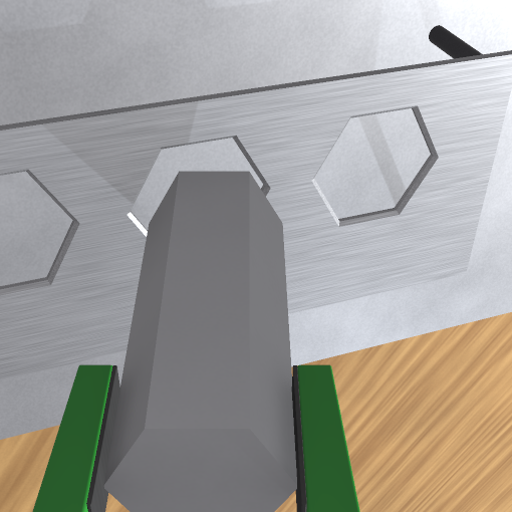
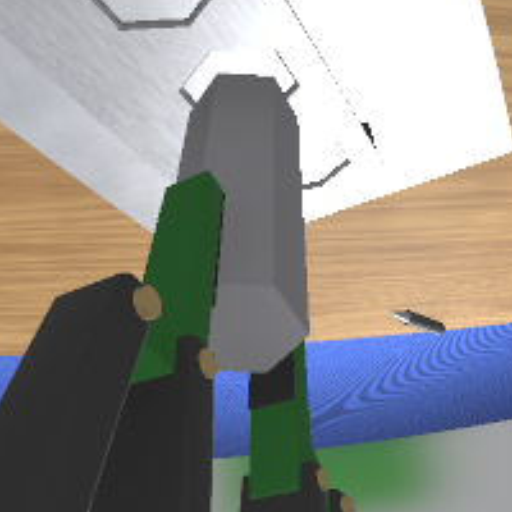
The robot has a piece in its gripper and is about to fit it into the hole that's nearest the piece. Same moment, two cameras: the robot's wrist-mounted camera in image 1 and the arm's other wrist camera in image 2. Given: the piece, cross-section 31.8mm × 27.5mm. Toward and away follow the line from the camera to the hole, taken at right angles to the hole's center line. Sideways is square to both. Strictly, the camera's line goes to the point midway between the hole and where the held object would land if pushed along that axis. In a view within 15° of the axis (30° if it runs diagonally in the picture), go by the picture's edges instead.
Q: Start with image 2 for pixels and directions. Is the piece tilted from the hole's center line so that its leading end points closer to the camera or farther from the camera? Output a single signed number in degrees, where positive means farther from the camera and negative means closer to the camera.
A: +19.4

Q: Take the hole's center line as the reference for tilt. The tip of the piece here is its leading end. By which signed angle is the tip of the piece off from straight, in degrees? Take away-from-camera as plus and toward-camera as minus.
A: +19.4°

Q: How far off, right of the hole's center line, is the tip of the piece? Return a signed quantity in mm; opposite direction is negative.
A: +0.1

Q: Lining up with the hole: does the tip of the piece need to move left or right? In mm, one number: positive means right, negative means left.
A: -0.1

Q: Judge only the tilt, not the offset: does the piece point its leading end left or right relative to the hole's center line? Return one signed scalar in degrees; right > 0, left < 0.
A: +6.2

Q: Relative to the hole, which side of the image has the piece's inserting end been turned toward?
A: Right

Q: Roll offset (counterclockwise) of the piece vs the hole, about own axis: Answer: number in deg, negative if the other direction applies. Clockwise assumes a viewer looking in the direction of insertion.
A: +0.5
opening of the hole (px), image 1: (200, 201)
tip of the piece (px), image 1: (215, 223)
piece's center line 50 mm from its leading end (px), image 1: (207, 365)
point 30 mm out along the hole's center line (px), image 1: (242, 270)
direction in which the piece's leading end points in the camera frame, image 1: [0.00, -0.66, 0.75]
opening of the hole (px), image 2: (239, 88)
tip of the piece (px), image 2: (243, 115)
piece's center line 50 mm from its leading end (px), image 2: (236, 232)
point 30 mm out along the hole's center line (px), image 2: (251, 170)
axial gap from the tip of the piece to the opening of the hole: 10.3 mm
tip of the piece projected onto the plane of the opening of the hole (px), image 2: (240, 89)
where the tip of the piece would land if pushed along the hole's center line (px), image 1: (202, 201)
